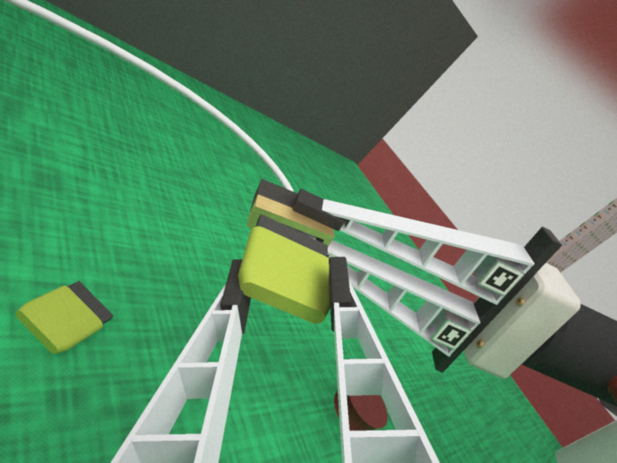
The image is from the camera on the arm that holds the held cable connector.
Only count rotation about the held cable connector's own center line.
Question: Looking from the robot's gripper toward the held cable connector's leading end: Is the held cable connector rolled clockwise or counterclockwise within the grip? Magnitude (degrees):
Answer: clockwise, 31°

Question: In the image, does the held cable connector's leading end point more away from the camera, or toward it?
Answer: away
